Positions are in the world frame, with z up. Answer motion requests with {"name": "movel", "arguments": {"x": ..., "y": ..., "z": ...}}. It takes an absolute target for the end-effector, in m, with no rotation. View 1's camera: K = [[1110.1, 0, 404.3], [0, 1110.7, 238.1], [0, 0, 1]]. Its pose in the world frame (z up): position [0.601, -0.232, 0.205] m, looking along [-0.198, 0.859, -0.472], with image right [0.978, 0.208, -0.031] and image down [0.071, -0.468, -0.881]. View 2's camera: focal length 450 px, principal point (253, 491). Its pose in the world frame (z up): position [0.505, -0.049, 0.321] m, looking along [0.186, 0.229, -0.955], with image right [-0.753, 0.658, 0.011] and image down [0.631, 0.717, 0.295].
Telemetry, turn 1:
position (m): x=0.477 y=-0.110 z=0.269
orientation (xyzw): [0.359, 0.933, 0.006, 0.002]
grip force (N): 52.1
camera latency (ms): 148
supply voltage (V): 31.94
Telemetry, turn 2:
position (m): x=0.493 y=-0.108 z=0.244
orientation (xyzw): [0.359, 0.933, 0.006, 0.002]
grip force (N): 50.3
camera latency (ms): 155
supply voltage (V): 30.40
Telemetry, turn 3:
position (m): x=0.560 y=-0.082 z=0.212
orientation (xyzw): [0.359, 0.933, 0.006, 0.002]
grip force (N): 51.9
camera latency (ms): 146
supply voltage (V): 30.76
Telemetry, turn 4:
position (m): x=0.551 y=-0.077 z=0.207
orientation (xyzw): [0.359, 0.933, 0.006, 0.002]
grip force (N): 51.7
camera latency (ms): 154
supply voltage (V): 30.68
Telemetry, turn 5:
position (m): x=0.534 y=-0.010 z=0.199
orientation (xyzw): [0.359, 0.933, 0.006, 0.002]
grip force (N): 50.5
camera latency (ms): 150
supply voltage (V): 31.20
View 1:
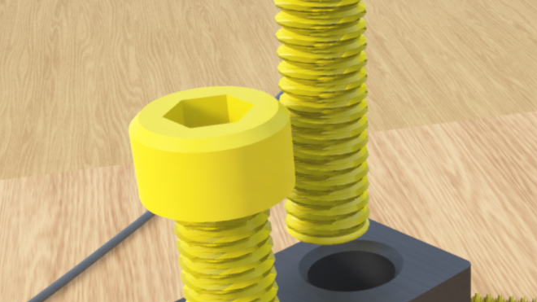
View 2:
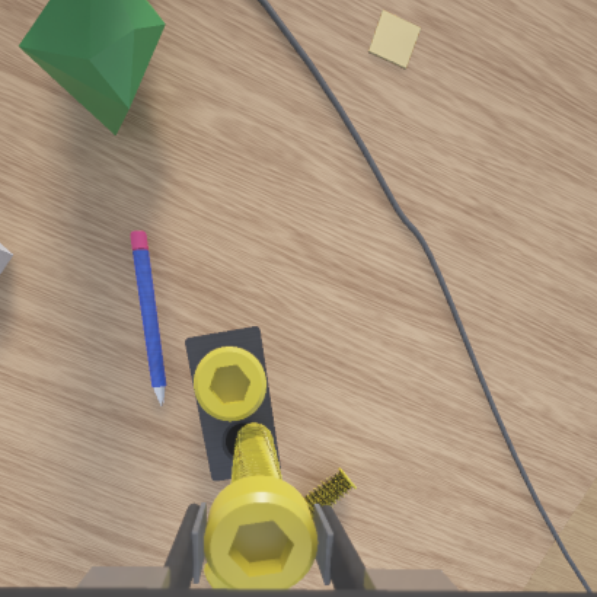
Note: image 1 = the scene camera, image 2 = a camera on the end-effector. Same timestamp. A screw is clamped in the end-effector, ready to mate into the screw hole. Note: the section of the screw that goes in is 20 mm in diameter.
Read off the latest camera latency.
150 ms
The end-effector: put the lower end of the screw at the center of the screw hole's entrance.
{"name": "movel", "arguments": {"x": 0.540, "y": -0.012, "z": 0.191}}
